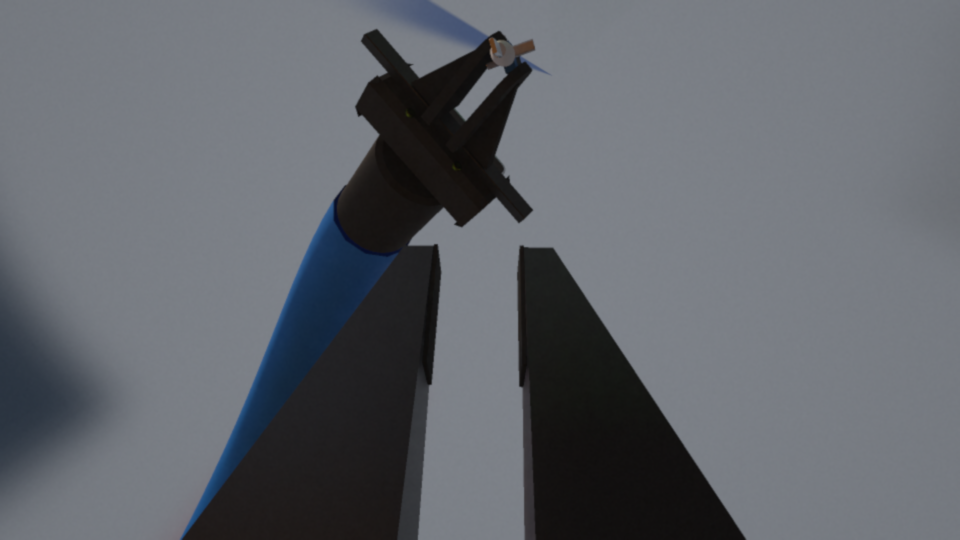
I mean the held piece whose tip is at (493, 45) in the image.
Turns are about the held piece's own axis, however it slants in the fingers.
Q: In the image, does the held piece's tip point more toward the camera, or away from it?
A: toward
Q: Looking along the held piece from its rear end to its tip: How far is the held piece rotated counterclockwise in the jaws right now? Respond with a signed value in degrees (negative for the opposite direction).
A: 25
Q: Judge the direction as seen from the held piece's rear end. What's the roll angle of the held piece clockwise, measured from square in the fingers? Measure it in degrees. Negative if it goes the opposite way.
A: -25
